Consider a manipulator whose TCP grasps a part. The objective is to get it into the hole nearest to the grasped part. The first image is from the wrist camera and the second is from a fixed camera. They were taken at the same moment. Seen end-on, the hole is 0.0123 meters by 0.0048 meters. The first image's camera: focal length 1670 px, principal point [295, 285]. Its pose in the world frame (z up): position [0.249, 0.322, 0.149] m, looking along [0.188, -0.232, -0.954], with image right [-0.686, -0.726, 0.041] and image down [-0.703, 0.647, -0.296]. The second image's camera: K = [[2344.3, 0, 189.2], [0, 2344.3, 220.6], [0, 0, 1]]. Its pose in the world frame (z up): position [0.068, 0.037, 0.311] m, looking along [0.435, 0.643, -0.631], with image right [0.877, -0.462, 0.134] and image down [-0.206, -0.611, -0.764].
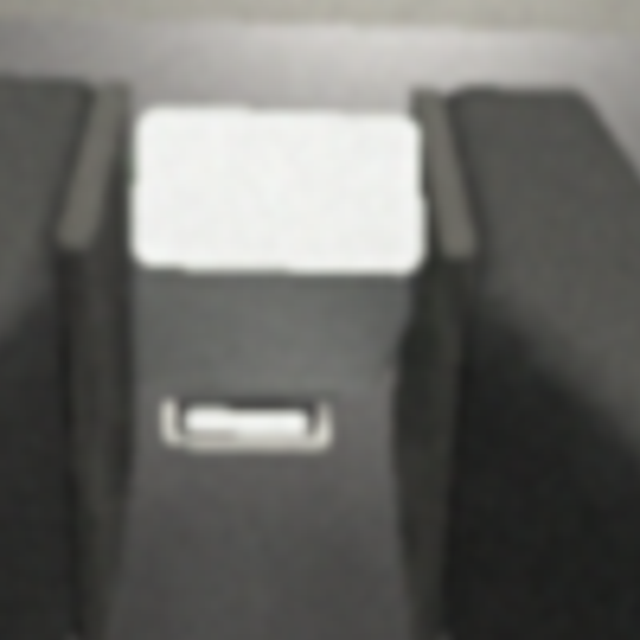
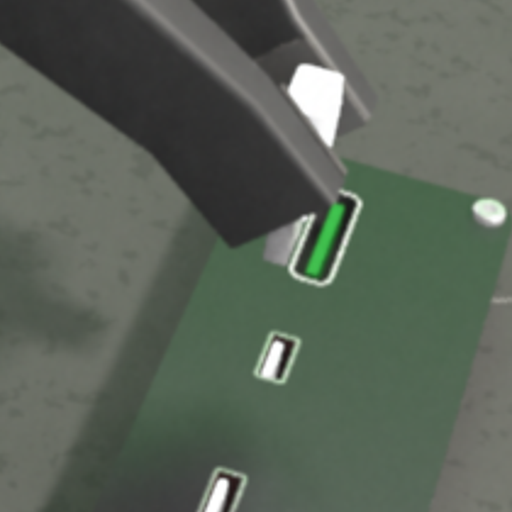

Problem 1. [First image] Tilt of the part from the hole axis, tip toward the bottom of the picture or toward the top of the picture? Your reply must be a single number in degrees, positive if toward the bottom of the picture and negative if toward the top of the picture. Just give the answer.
0

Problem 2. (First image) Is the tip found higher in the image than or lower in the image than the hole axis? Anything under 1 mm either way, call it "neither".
Lower

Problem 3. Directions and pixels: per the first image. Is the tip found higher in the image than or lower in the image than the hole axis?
Lower

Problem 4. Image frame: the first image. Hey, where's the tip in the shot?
[251, 371]

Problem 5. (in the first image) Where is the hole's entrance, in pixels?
[247, 410]

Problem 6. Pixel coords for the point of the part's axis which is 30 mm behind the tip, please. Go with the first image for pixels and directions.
[273, 225]

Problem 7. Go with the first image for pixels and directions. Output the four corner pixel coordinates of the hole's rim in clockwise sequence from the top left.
[174, 380], [321, 383], [321, 440], [172, 436]

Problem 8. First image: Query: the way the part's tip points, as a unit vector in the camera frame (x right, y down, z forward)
[-0.06, 0.29, 0.95]

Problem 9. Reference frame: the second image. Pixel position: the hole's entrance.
[277, 357]

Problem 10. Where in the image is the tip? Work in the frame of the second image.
[282, 243]

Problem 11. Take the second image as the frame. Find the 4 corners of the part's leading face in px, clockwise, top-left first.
[278, 220], [302, 226], [285, 266], [261, 259]

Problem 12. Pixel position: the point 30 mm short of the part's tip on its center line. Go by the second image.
[308, 114]

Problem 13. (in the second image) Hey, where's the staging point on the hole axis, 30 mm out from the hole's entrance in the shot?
[303, 237]

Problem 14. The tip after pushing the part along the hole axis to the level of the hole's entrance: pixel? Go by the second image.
[259, 351]

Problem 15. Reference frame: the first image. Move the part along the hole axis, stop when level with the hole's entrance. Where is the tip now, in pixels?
[246, 452]
